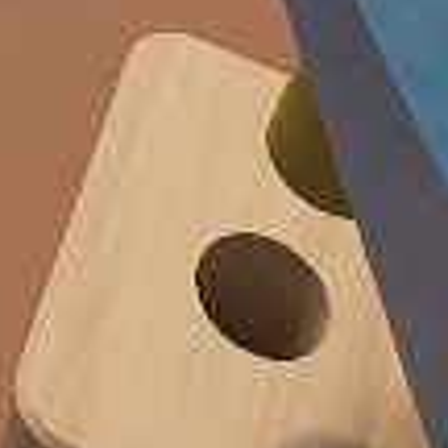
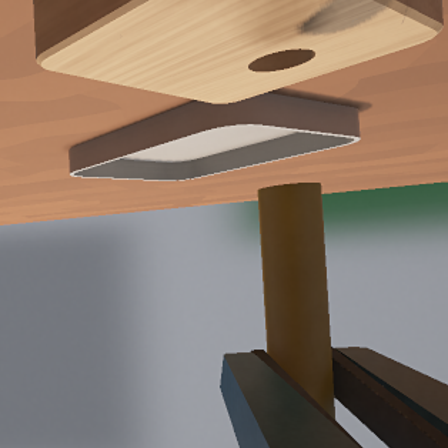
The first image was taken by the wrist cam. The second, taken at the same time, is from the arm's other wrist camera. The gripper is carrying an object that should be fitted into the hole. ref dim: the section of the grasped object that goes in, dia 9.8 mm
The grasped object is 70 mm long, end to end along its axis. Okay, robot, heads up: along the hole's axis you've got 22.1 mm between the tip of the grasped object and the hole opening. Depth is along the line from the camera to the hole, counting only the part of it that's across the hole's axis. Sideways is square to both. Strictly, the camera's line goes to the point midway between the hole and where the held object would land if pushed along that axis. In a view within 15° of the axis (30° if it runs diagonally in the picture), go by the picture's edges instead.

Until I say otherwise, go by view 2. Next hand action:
It's lined up and straight, so push it straight in.
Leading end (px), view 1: [337, 155]
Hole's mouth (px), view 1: [262, 294]
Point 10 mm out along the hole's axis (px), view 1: [293, 235]
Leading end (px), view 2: [288, 187]
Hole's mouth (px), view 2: [280, 61]
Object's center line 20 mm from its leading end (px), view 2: [295, 302]
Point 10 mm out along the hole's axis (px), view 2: [284, 117]
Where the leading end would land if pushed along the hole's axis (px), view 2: [281, 60]
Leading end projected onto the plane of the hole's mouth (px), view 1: [263, 295]
